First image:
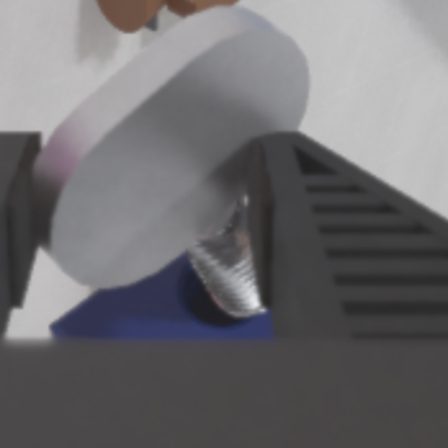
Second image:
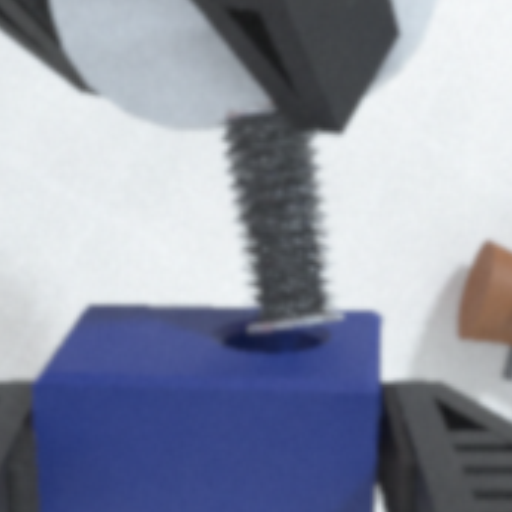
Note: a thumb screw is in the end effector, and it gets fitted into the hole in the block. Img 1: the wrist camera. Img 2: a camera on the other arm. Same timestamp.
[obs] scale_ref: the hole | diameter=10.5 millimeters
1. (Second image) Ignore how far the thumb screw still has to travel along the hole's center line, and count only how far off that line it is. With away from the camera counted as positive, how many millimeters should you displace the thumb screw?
2.7 mm
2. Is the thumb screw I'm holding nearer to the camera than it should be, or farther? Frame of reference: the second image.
It's nearer than it should be.
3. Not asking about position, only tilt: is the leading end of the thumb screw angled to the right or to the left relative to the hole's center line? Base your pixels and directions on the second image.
Right
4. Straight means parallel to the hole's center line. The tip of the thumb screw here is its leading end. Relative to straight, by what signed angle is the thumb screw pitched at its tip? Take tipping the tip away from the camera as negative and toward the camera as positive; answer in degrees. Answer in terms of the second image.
+17°
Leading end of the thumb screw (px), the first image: [247, 286]
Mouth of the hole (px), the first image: [221, 288]
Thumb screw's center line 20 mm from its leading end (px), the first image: [205, 210]
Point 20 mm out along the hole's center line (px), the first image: [225, 226]
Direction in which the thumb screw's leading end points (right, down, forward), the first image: [0.31, 0.54, 0.79]
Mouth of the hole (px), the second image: [271, 335]
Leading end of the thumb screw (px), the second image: [296, 327]
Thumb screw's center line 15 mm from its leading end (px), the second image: [274, 176]
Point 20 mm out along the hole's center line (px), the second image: [271, 136]
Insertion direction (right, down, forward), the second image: [0.00, 0.93, 0.37]
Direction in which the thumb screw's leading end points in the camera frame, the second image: [0.14, 0.99, 0.08]
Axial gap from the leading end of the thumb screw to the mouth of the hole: 1.6 mm
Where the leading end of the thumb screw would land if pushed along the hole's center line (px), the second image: [296, 343]
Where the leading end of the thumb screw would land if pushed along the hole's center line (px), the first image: [247, 290]
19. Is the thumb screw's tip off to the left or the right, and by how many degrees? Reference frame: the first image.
The right, 18°
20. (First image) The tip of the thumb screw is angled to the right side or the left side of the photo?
It is angled to the right side.
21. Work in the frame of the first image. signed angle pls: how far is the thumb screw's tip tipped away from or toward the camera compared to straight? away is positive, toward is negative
-5°
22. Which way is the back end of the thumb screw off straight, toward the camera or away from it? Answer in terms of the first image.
Away from the camera, by 5°.
